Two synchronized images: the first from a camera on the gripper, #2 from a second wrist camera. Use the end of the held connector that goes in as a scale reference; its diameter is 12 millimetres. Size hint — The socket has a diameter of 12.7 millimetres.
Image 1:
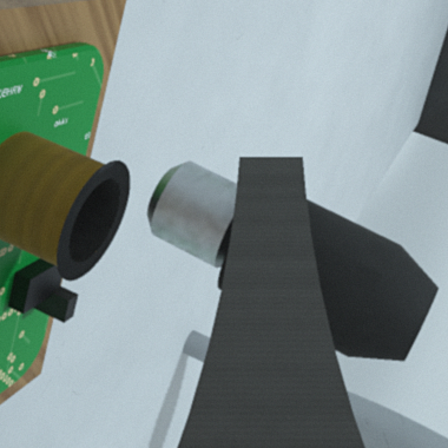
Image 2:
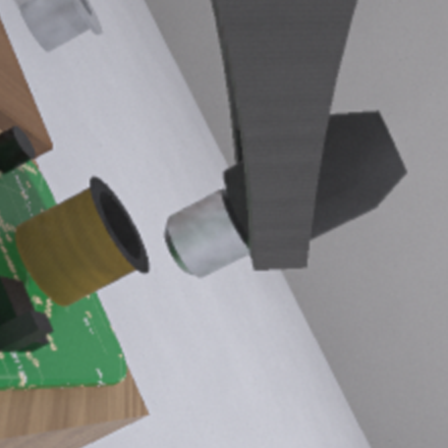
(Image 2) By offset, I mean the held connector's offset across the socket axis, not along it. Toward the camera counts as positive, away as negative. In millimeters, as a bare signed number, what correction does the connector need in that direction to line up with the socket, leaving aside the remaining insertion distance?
2.4

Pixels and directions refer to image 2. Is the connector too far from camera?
Yes

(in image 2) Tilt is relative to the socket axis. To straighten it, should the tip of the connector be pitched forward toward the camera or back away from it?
The tip should be pitched forward toward the camera.

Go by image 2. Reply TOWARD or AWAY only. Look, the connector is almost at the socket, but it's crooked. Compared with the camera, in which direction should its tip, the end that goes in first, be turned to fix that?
TOWARD

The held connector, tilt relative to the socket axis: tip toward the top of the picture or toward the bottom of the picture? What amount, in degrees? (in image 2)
0°

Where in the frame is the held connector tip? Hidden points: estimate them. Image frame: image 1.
(162, 192)

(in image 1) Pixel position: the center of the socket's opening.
(95, 220)

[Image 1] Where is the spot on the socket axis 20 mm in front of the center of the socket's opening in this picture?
(220, 275)

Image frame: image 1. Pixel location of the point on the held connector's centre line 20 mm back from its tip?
(284, 254)

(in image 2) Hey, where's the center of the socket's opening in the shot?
(120, 225)

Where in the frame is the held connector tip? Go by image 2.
(177, 251)

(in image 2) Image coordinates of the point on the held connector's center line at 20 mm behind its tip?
(279, 199)

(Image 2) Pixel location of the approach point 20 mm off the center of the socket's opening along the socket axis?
(225, 171)

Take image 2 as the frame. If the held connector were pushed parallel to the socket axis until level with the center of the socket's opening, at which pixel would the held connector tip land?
(147, 266)

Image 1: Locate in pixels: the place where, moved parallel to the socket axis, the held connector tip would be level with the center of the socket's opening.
(127, 178)
